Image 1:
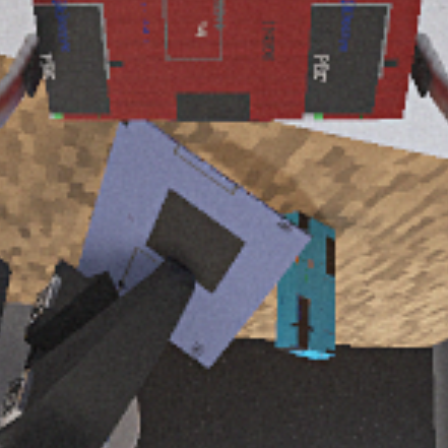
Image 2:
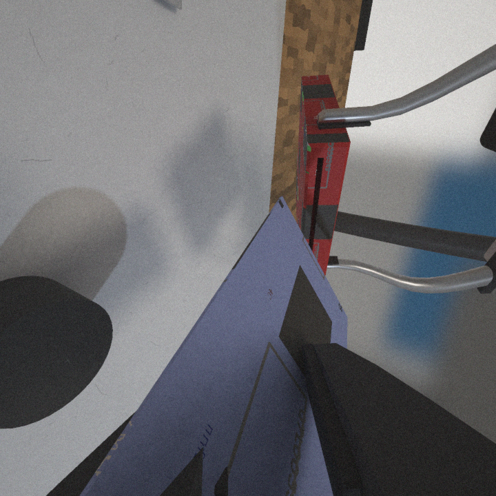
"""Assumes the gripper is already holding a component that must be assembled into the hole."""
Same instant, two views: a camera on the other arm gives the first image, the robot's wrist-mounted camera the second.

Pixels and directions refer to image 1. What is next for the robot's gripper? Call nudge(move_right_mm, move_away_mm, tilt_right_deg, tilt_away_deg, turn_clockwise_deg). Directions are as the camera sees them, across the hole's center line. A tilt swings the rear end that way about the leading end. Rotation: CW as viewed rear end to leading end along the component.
nudge(-1.8, -0.1, 17, -12, 31)
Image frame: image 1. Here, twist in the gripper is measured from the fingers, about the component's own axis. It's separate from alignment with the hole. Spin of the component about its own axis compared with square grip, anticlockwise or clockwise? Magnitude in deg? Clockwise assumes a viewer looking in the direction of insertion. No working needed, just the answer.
26° anticlockwise
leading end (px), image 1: [216, 169]
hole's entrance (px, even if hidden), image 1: [207, 98]
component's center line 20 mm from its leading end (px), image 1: [194, 215]
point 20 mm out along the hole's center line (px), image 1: [208, 168]
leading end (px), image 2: [316, 261]
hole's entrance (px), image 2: [313, 220]
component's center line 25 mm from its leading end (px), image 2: [307, 305]
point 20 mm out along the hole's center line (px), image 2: [317, 256]
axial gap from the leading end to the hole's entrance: 20.6 mm
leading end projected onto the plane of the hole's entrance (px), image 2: [313, 223]
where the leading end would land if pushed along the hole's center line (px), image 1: [215, 98]
